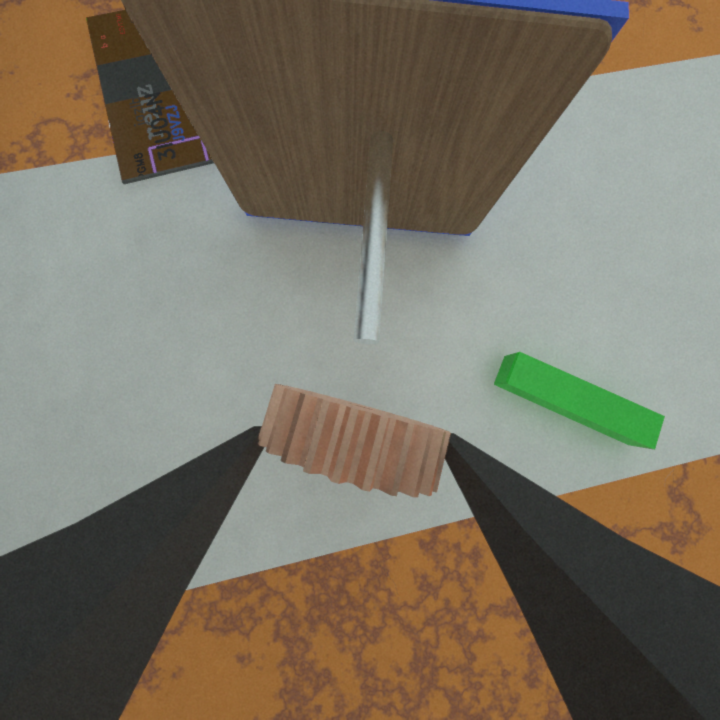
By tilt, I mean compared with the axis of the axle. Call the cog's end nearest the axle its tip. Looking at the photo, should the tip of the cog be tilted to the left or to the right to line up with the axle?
To the left.
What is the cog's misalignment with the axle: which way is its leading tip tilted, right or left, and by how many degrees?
Right, 11 degrees
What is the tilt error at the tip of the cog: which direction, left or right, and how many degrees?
Right, 11°
